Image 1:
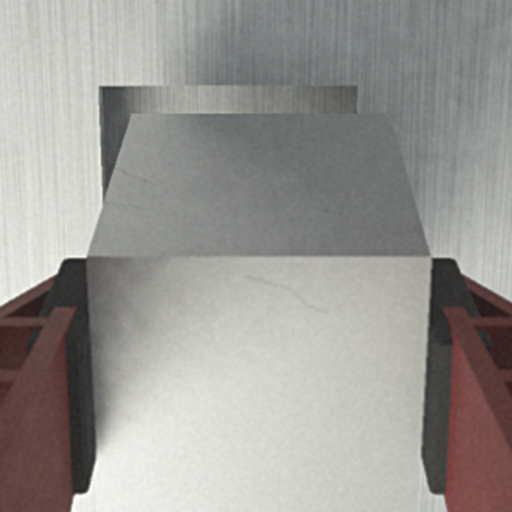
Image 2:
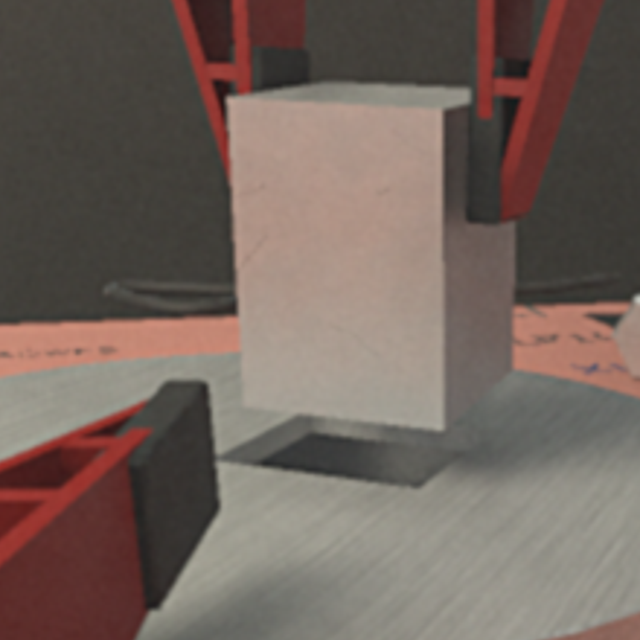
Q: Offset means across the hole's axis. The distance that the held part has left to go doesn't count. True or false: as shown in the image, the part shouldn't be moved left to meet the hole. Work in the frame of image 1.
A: False

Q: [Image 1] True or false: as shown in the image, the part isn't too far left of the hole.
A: True

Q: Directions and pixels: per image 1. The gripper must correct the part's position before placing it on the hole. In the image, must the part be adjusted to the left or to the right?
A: To the left

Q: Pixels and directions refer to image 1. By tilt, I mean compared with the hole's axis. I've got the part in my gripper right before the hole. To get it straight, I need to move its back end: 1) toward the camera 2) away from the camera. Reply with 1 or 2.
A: 1

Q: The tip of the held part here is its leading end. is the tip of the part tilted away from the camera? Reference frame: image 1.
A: no
